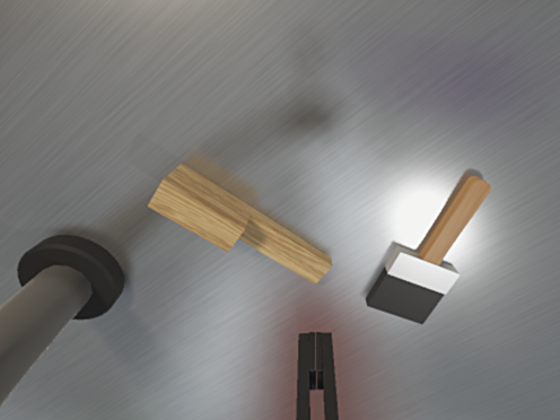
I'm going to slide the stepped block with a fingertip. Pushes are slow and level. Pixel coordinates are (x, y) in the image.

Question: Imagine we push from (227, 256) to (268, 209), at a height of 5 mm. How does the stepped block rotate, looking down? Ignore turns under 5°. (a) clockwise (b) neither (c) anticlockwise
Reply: c
